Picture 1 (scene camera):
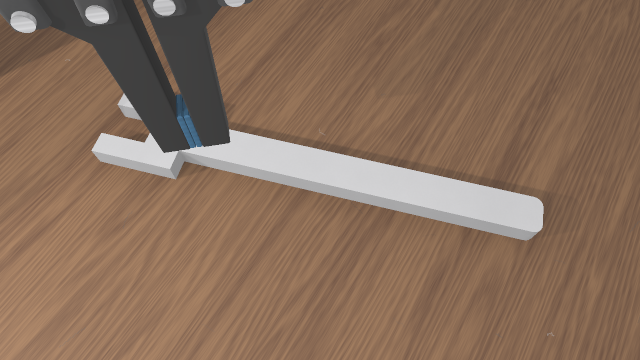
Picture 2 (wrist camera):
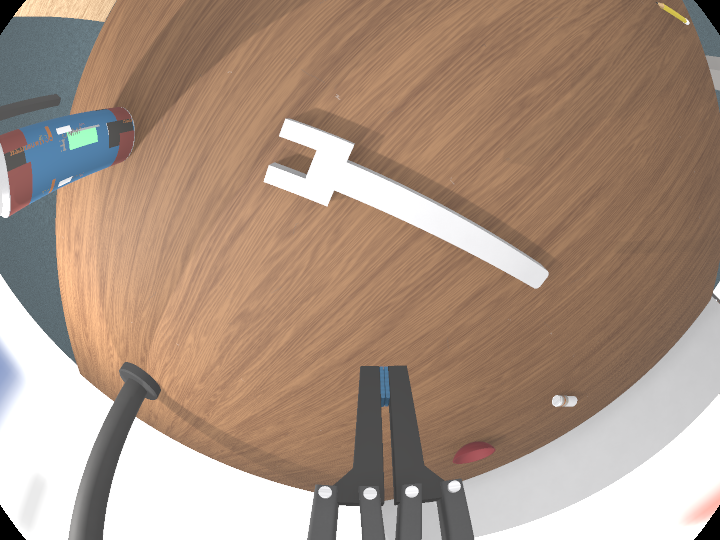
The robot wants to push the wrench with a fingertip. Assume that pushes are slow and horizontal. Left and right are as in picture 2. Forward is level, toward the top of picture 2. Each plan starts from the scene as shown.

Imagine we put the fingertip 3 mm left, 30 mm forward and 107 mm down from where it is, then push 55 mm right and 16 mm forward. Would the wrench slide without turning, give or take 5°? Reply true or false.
true

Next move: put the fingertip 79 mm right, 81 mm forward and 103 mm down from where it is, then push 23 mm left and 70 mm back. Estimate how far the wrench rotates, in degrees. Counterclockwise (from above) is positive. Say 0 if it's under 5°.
-18

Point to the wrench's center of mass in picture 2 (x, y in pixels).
[425, 213]

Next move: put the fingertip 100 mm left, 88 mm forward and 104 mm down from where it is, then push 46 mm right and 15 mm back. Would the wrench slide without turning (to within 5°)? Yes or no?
Yes

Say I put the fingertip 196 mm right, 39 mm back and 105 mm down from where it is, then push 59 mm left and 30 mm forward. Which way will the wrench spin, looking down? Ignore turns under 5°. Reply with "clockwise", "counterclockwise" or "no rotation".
no rotation

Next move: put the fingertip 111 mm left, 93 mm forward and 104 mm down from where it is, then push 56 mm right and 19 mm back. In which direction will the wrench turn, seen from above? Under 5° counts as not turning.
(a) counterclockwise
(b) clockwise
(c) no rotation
c

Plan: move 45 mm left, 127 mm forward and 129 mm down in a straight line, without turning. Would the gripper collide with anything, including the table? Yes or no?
Yes
